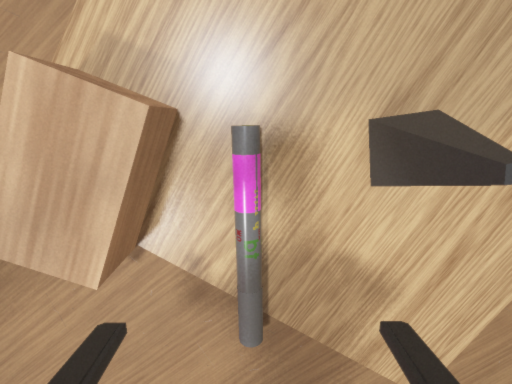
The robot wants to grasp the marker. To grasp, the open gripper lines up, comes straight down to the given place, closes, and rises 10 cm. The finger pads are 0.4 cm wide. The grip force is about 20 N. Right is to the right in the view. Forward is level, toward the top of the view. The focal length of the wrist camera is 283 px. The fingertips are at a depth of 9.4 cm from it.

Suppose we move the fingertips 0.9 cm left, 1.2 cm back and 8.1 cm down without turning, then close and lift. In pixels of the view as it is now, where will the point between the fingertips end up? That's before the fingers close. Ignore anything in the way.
(238, 249)

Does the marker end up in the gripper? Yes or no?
Yes

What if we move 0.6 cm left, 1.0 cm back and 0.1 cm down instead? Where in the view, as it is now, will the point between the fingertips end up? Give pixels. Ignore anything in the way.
(236, 350)
